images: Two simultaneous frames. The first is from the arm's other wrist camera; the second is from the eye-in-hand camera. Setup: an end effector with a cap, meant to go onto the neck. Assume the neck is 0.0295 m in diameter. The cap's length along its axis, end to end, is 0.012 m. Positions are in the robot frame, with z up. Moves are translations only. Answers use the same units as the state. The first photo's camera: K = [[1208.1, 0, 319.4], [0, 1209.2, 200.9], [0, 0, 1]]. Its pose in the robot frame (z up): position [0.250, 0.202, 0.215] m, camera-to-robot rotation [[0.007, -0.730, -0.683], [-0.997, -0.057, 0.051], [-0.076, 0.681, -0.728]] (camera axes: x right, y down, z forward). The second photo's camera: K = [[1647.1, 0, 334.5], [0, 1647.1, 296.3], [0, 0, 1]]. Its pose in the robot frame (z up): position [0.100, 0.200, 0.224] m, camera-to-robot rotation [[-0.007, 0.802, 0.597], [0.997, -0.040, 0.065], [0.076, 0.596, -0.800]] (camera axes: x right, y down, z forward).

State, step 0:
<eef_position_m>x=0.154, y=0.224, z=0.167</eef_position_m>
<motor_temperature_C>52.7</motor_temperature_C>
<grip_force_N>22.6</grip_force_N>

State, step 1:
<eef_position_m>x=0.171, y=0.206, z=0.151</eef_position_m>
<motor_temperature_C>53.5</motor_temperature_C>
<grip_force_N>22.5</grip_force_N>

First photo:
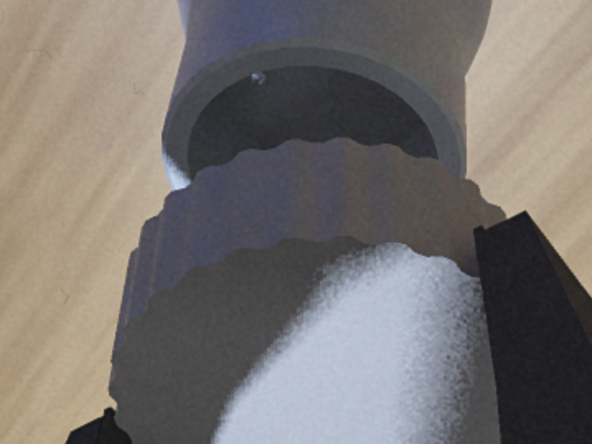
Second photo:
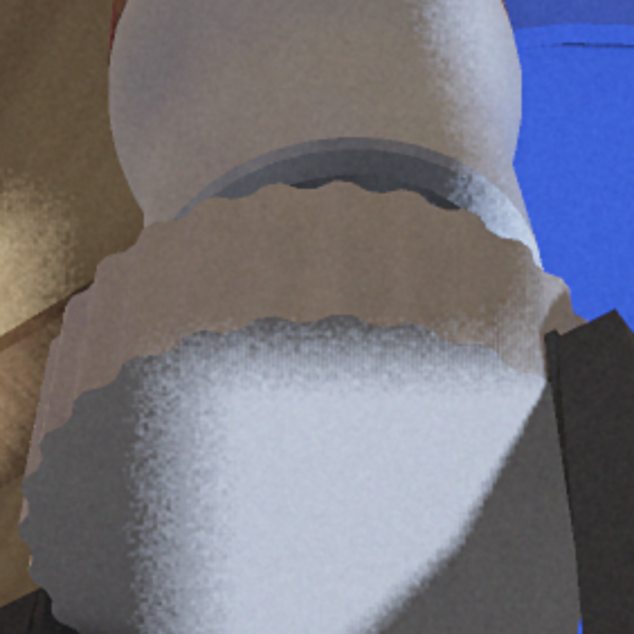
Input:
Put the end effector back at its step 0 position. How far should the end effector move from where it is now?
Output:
x=-0.017, y=0.018, z=0.016
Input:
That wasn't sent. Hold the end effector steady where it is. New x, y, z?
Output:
x=0.171, y=0.206, z=0.151
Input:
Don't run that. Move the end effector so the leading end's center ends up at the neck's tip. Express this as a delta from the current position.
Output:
x=0.003, y=0.002, z=-0.014
